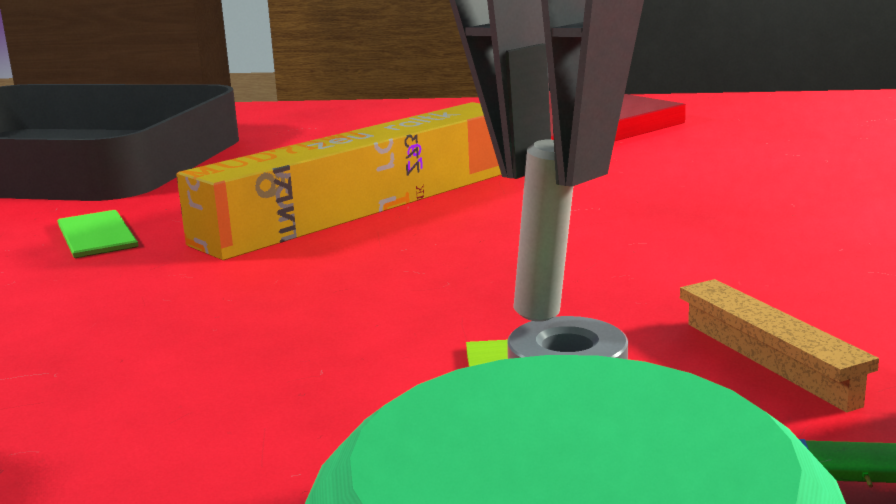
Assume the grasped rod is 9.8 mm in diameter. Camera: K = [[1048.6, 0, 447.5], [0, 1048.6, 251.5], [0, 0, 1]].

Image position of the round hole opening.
(567, 338)

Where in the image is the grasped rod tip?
(536, 313)

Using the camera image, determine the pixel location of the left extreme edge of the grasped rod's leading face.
(518, 311)

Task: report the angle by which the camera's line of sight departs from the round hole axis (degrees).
66 degrees

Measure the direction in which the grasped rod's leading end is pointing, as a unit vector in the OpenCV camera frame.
[-0.05, 0.90, 0.43]

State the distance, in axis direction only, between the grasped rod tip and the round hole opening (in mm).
3.1 mm

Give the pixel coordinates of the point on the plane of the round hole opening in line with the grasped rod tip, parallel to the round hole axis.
(536, 326)

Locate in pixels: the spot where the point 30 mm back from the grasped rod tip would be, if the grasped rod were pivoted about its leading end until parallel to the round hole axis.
(533, 176)

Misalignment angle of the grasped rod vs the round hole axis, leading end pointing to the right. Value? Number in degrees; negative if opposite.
-6

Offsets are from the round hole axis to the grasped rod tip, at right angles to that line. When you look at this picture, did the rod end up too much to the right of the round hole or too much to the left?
left

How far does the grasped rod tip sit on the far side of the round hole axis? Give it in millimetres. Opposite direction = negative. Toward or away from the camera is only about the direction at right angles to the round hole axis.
6.6

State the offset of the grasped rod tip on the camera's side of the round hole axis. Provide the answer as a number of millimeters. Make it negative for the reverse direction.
-6.6
